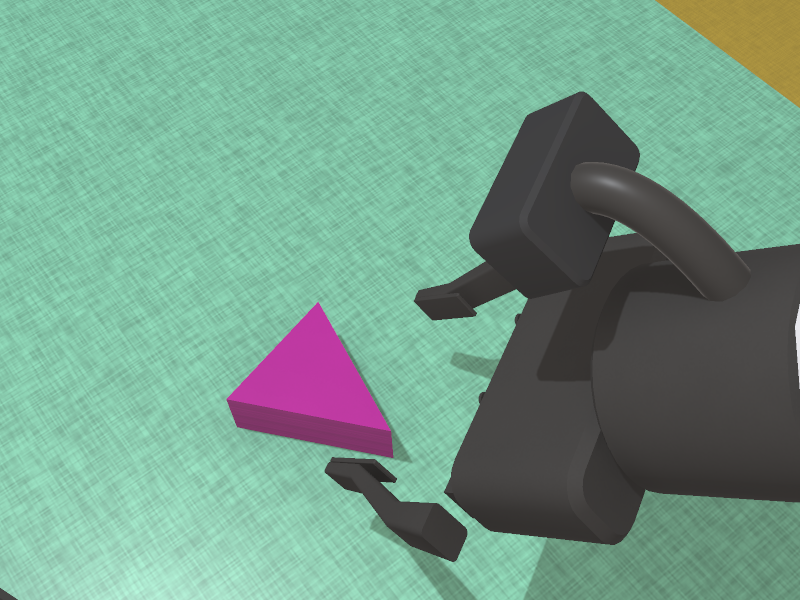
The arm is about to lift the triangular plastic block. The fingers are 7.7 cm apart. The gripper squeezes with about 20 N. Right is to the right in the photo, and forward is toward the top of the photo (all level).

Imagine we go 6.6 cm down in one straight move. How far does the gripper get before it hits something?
About 4.0 cm
